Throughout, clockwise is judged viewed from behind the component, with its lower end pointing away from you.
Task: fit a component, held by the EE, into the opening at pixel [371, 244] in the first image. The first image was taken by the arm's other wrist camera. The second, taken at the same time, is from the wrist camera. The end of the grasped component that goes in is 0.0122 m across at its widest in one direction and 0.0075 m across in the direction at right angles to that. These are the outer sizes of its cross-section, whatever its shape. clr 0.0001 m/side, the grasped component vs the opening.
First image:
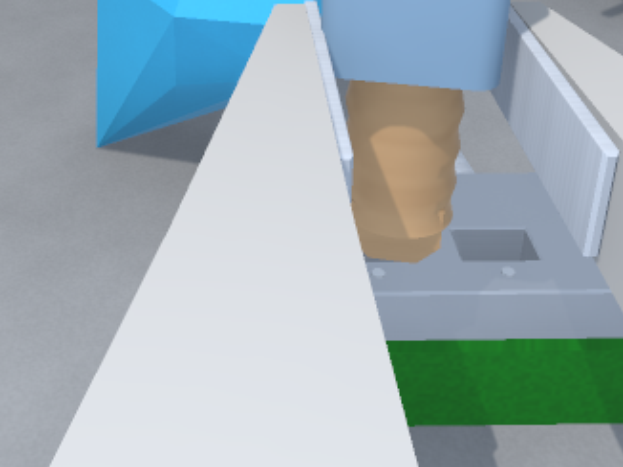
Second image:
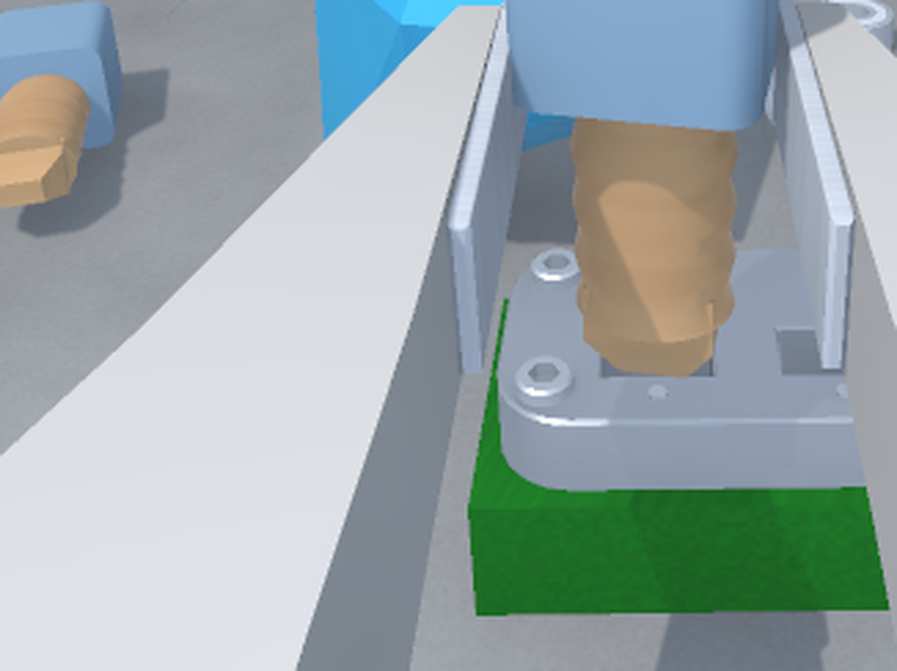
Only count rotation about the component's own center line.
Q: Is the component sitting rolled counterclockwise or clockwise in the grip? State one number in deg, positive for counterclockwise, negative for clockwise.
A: -12

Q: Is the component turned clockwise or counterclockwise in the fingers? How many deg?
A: clockwise, 12°
